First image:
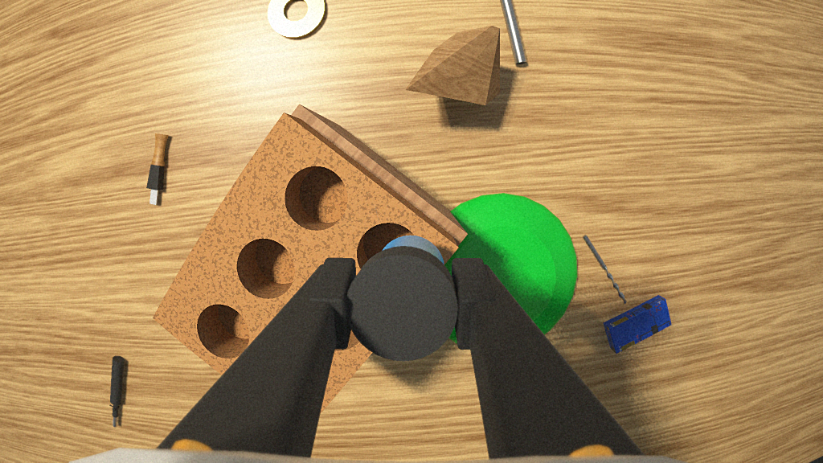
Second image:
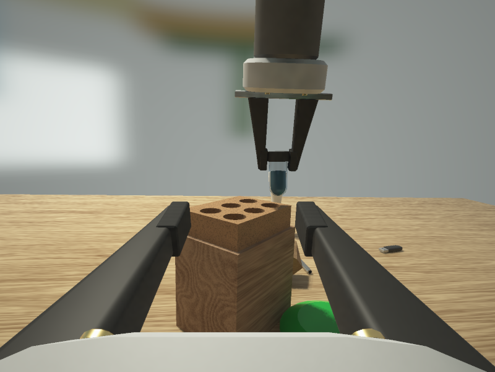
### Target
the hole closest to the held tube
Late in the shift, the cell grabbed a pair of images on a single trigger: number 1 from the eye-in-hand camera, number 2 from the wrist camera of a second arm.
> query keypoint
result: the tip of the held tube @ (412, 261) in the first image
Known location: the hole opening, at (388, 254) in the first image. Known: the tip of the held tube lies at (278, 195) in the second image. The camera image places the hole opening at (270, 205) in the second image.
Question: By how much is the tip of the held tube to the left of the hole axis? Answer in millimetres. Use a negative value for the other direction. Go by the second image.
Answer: -8

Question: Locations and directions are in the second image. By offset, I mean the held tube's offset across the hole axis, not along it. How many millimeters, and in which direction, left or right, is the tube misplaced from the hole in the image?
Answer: 8 mm, right

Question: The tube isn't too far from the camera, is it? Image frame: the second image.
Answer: Yes, it is.

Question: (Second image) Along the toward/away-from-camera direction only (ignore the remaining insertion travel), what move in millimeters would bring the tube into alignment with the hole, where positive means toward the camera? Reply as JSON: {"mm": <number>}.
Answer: {"mm": 1}

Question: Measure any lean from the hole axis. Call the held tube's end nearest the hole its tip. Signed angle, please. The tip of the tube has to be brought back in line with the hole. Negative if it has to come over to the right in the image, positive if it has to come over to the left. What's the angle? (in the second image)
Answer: 3°

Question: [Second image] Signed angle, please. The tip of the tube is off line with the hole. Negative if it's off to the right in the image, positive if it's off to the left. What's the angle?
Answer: -3°

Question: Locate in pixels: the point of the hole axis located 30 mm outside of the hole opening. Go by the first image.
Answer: (383, 276)

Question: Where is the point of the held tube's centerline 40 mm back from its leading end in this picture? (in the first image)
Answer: (403, 298)

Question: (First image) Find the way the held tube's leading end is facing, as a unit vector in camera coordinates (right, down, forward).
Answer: [0.05, -0.15, 0.99]

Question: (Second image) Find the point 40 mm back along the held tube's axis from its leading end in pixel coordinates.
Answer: (278, 159)

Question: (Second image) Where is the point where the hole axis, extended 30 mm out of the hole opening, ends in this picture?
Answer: (271, 178)

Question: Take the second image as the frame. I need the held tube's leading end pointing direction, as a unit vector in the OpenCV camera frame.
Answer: [0.02, 0.99, 0.16]

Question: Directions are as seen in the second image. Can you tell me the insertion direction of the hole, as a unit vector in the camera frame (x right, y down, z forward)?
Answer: [-0.03, 0.99, 0.16]

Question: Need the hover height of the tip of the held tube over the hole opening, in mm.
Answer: 11 mm

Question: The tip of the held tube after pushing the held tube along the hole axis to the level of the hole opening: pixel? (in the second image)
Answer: (277, 205)

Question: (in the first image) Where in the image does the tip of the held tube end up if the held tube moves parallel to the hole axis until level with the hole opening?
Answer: (412, 255)
